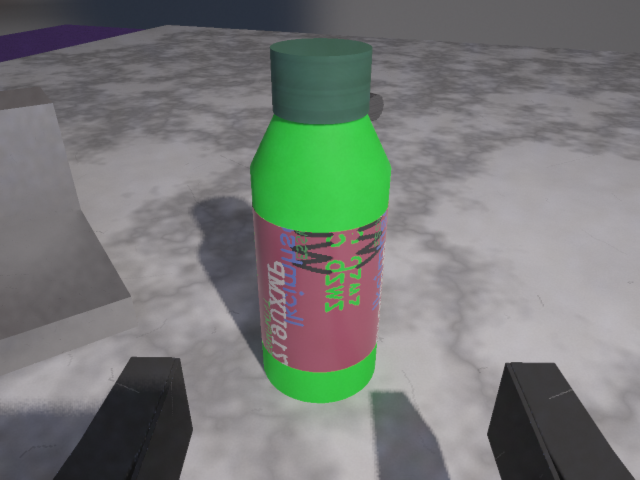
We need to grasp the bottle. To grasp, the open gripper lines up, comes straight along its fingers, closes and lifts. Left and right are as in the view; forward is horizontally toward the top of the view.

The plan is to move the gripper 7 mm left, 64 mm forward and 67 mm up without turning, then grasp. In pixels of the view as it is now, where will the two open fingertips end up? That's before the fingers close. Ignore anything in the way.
(184, 36) and (444, 37)

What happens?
It's held firmly, and lifts cleanly.
